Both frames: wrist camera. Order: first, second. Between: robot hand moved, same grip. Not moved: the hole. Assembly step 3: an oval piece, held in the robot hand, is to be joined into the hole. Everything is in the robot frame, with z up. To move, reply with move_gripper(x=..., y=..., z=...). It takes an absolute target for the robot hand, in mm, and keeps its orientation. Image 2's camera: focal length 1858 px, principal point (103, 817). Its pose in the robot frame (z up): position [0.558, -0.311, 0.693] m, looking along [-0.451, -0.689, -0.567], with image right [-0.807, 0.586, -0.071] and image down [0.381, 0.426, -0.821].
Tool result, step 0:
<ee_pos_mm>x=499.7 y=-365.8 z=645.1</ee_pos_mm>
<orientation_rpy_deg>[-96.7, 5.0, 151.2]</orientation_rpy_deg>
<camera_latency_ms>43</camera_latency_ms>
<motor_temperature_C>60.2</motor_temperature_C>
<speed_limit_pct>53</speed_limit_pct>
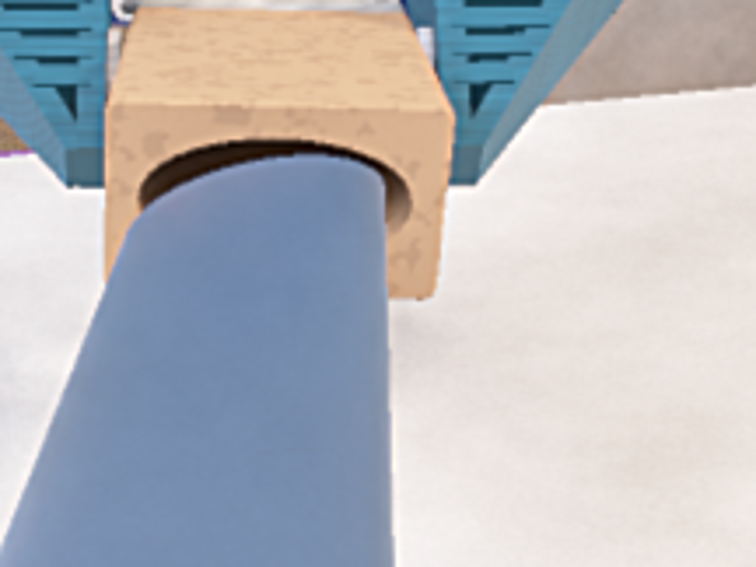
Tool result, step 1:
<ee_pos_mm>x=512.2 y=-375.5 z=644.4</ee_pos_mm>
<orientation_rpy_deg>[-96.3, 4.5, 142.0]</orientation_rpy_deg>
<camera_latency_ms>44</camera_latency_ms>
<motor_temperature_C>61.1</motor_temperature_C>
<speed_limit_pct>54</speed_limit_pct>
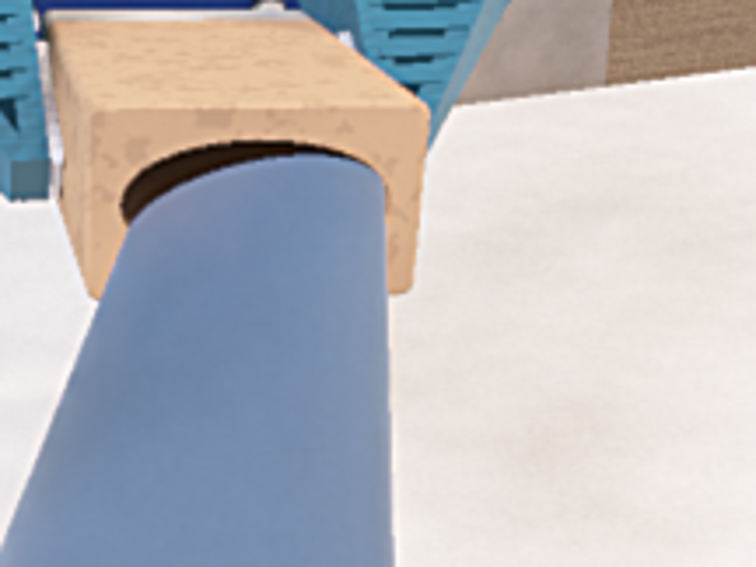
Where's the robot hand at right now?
x=512.2 y=-375.5 z=644.4
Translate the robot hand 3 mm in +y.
move_gripper(x=512.2, y=-372.5, z=644.4)
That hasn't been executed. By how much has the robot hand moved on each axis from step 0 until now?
x=12.5 y=-9.7 z=-0.7
